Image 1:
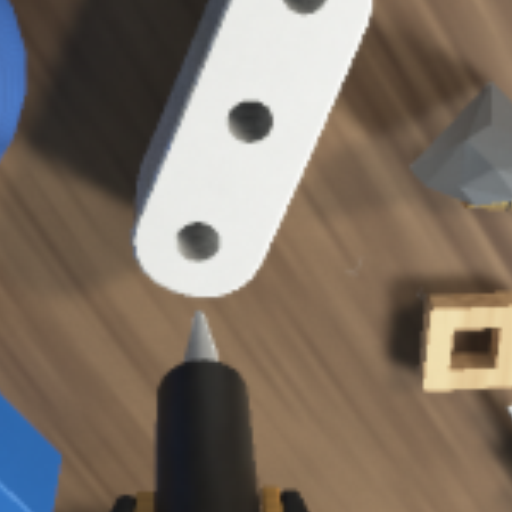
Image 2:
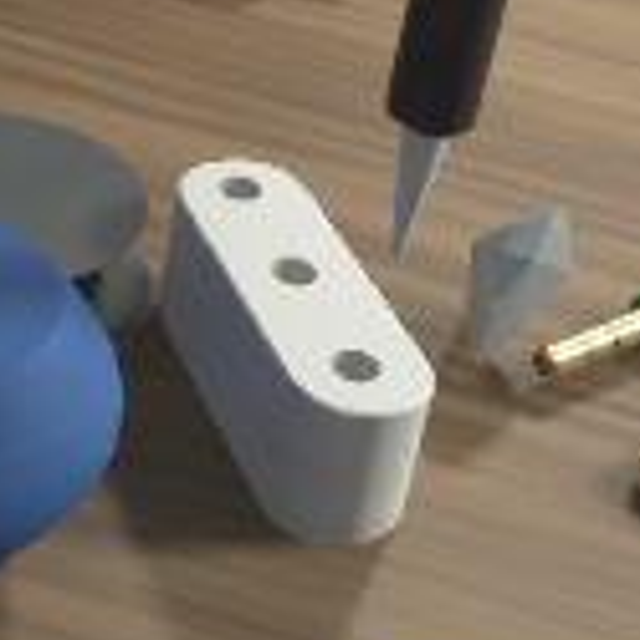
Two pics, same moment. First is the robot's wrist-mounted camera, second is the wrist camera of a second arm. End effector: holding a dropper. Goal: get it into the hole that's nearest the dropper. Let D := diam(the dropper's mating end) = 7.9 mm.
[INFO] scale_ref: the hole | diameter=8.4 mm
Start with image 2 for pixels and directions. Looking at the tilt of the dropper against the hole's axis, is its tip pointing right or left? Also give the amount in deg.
Left, 1°

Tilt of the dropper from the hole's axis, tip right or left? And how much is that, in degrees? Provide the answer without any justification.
Left, 1°
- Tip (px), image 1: [199, 314]
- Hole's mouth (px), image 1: [197, 242]
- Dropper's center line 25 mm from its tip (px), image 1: [202, 393]
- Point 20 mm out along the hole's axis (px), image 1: [198, 292]
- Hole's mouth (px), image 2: [355, 365]
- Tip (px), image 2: [395, 255]
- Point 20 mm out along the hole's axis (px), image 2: [378, 265]
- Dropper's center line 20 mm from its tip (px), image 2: [421, 146]
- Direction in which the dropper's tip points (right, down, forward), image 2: [-0.15, 0.84, 0.51]
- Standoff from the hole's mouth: 23.5 mm
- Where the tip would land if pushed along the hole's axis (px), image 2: [368, 374]
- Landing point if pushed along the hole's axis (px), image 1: [198, 254]
